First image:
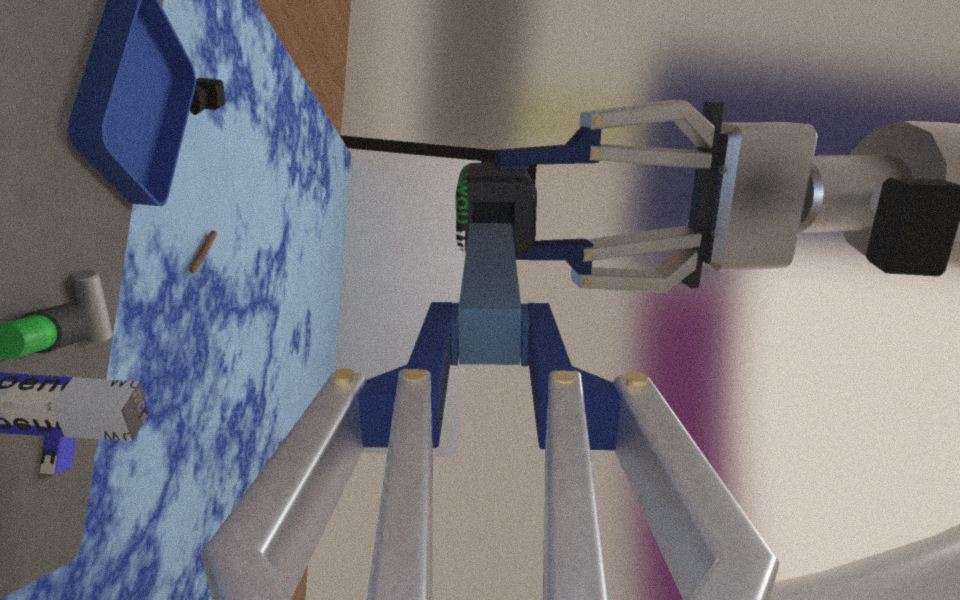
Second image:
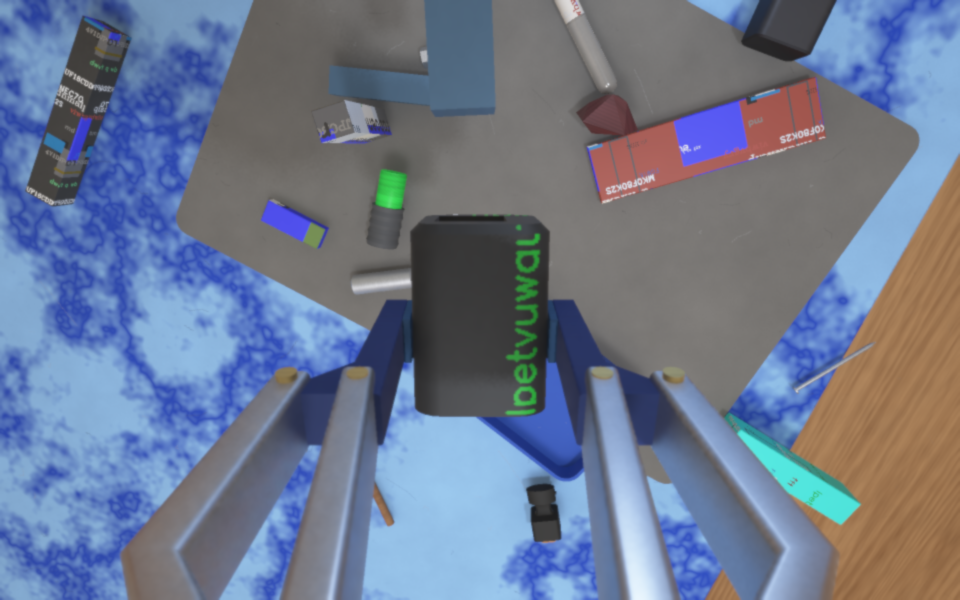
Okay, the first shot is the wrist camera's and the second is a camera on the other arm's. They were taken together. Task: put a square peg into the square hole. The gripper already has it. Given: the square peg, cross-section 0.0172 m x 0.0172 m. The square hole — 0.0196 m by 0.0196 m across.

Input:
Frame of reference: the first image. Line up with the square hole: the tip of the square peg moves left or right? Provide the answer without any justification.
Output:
Right

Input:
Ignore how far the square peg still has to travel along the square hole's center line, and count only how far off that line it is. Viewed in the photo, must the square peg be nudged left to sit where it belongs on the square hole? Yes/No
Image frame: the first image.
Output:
No

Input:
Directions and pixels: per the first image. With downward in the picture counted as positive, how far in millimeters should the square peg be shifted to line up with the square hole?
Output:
-1.9 mm

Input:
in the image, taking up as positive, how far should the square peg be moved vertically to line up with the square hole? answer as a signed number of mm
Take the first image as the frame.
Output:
+1.9 mm

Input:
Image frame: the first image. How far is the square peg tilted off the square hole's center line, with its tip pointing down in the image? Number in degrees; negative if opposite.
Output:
-2

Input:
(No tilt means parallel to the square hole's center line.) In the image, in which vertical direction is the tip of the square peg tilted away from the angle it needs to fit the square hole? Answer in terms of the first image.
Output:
Up

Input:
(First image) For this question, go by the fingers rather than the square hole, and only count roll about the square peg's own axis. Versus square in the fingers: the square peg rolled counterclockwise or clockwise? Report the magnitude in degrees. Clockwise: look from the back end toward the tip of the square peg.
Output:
0°
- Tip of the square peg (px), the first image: [490, 243]
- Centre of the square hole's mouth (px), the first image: [493, 223]
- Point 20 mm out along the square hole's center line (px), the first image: [494, 233]
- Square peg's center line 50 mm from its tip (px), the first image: [490, 287]
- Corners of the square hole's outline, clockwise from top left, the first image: [472, 202], [515, 202], [514, 243], [472, 243]
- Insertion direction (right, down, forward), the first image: [0.00, -0.34, 0.94]
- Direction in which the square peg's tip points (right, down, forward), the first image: [0.02, -0.38, 0.92]
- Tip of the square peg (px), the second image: [463, 112]
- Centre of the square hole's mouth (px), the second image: [471, 218]
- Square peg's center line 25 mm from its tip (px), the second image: [459, 15]
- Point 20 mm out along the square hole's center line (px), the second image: [470, 146]
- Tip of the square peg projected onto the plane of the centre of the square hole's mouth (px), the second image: [464, 218]
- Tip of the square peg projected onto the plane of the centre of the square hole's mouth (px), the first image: [489, 227]

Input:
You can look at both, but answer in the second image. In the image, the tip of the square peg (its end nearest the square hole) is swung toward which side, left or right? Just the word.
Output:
right

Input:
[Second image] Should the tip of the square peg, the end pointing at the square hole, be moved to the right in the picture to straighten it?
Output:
No
